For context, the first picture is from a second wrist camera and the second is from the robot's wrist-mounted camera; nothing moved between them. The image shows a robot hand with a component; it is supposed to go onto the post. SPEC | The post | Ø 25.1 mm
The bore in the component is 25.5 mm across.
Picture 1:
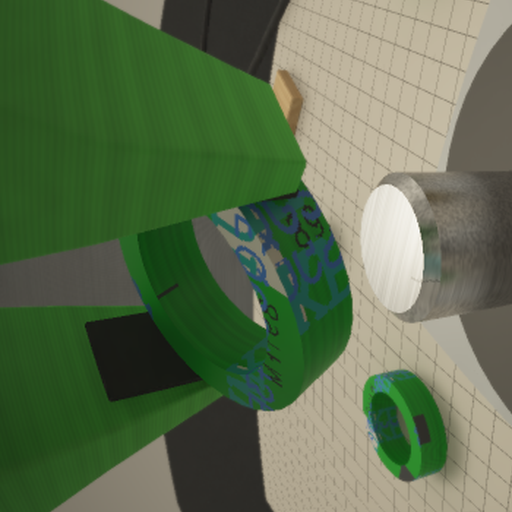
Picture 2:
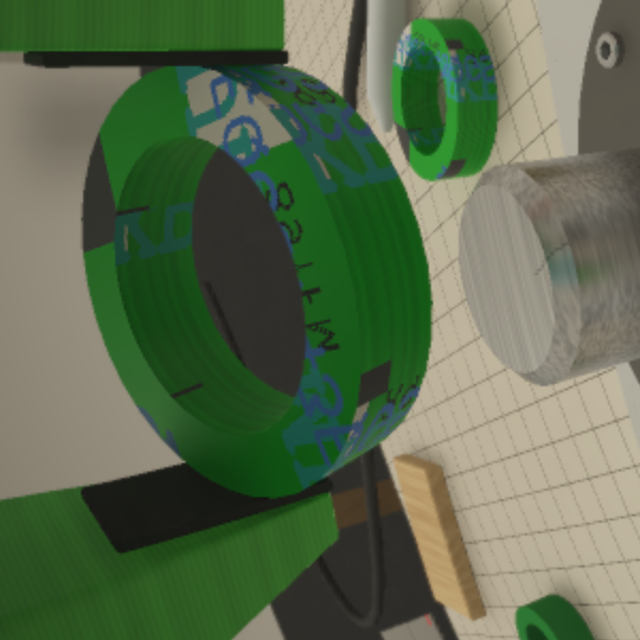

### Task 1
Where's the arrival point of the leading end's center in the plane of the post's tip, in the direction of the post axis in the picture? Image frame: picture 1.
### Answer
x=409, y=239
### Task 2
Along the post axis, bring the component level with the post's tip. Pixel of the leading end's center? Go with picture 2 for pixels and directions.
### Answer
x=512, y=228
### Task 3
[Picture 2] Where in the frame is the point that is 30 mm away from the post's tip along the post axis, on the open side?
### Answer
x=245, y=328
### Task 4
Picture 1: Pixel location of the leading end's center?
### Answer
x=249, y=251
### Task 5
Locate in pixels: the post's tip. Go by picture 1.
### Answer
x=389, y=249
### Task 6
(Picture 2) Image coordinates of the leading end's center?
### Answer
x=277, y=266
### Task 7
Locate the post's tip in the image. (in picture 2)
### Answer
x=502, y=279
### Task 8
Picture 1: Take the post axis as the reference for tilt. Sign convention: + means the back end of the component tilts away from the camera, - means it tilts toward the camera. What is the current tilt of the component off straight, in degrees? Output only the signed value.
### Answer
-20
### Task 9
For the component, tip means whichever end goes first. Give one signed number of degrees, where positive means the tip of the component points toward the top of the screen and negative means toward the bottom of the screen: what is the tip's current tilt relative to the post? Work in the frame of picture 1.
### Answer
23
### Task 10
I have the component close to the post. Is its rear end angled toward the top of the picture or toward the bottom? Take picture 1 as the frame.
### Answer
Bottom
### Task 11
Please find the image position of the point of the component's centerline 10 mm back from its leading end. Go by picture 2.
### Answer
x=202, y=288
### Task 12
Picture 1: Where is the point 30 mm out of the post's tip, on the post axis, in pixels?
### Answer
x=215, y=261
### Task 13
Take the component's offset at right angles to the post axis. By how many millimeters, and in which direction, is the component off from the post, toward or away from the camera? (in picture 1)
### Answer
6.9 mm toward the camera
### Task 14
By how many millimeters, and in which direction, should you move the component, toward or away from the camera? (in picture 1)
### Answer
6.9 mm away from the camera
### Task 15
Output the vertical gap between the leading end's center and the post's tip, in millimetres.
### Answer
26.6
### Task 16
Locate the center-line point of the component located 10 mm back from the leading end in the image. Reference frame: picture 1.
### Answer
x=197, y=284
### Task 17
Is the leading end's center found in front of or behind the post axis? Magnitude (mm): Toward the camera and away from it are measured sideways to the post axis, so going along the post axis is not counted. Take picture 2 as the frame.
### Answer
4.7 mm in front
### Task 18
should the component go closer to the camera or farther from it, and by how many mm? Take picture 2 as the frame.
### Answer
farther from the camera, 4.7 mm
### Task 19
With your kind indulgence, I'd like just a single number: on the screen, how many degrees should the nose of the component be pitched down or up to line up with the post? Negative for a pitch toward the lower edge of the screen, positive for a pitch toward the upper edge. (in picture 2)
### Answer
-6°
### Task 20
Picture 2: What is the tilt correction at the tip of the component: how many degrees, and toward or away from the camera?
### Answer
29° toward the camera
